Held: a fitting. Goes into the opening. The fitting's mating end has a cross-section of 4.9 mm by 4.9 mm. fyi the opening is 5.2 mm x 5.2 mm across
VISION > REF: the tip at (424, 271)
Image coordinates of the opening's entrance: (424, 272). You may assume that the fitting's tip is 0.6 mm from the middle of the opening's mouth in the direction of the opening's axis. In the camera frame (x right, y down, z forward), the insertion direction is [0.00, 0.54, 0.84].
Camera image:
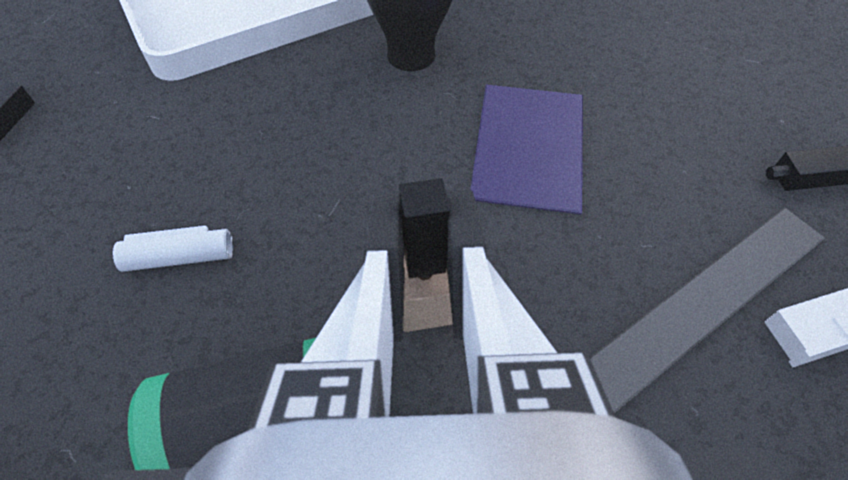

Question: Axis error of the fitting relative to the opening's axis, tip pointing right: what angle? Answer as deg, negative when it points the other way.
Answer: 0
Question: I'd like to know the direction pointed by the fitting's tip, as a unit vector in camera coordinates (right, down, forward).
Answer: [0.00, 0.54, 0.84]
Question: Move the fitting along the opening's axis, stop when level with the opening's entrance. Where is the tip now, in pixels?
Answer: (424, 272)
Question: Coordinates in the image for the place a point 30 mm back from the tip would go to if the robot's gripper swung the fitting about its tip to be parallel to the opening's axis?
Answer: (424, 212)
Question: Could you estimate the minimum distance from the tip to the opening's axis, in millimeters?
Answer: 0.1 mm
